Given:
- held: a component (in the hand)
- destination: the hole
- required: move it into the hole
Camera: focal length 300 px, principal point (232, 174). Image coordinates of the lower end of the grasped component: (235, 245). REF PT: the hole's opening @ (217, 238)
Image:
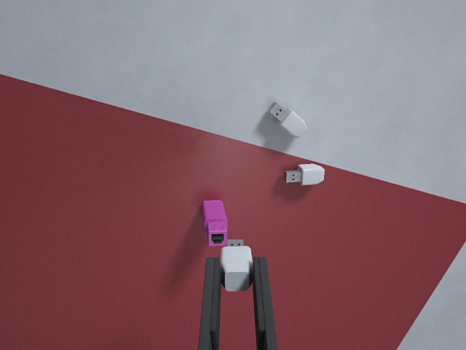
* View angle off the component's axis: 28.5°
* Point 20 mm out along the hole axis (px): (221, 256)
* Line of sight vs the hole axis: 33.5°
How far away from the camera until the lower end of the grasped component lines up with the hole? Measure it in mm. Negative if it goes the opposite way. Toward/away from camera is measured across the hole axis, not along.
23
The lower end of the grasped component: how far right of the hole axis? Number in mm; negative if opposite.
9
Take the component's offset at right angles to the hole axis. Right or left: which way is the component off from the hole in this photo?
It's off to the right.
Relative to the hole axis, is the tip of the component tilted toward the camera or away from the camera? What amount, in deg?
Away, 7.3°
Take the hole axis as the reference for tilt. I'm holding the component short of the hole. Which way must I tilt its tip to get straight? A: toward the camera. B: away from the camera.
A
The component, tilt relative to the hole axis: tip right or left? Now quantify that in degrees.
Right, 6.4°
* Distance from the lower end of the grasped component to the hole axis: 25 mm
